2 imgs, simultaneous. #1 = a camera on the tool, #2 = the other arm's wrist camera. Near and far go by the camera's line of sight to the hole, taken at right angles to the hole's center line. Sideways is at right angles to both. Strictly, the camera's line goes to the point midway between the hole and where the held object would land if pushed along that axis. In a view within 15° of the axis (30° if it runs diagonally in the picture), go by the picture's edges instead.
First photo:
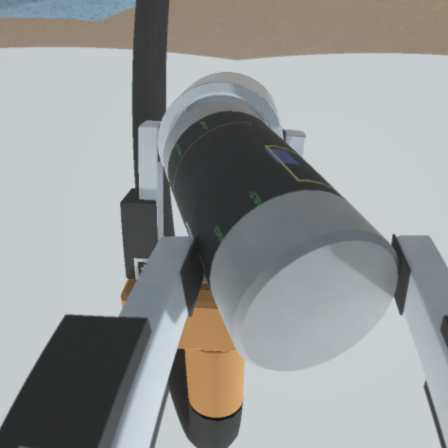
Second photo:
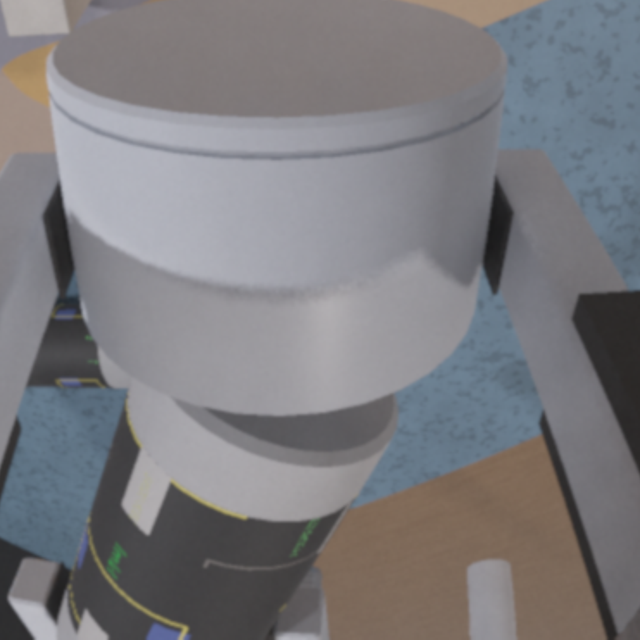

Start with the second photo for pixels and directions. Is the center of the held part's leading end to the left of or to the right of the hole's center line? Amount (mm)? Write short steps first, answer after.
Leading end at (279, 362), hole at (278, 278)
Gap along the axis ≈ 22.7 mm
Pushed straight in, it lands at (279, 269)
Its miss has a component of 0.5 px right
Scale that way ≈ 5.45 px/mm
Offset = 0.5 / 5.45 = 0.1 mm
=> 0.1 mm right
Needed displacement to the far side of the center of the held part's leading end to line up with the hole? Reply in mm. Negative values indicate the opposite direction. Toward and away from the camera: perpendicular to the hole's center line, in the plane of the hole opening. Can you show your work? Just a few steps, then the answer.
The second photo: leading end at (279, 362), hole at (278, 278)
The first photo: leading end at (215, 152), hole at (219, 144)
Let g be the gap along the axis, d the offset away from the second photo's camera, and s the offset to the right in the second photo
s ≈ 0.1 mm
In the second photo it looks 17.1 mm out along the axis: 0.83 g - 0.56 d = 17.1
In the first photo it looks 4.1 mm out along the axis: 0.31 g - 0.93 d + 0.21 s = 4.1
Solving: g = 22.8 mm, d = 3.2 mm
=> -3.2
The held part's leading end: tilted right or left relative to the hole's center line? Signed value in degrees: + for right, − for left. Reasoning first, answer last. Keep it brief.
Leading end at (279, 362)
50 mm back along its center line: (208, 516)
If it were straight, that would be at (281, 513)
The difference has a component of 72.4 px left
At about 4.13 px/mm, that's 72.4 / 4.13 = 17.5 mm
Its tail end leans asin(17.5 / 50) = 20° that way, so its leading end points right
=> 20
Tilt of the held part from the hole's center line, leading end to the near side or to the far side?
Far side
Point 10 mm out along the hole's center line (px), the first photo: (218, 150)
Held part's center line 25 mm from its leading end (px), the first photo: (229, 173)
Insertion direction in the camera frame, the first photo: [-0.11, -0.54, 0.84]
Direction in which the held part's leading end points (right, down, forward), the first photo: [-0.44, -0.58, 0.68]
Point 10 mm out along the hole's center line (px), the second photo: (279, 322)
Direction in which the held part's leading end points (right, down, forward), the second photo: [0.35, -0.87, -0.34]
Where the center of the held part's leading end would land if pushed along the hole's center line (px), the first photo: (219, 139)
